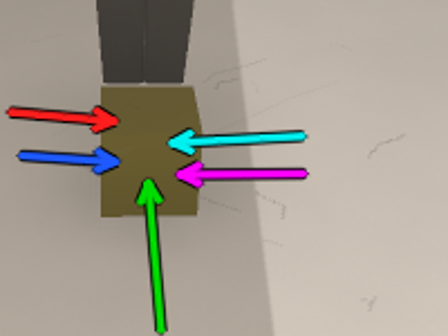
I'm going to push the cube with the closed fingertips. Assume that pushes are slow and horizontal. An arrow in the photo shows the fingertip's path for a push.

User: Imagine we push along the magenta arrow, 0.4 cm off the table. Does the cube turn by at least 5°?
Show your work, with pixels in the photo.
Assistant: The push goes from (303, 173) to (180, 174).
In the photo, it goes mostly left.
The center of mass is at (148, 150). Projected to the push's height, it's at (147, 174).
The push's line passes through the center of mass.
Pushing left, through the center of mass, slides it with almost no turn.
Answer: No.
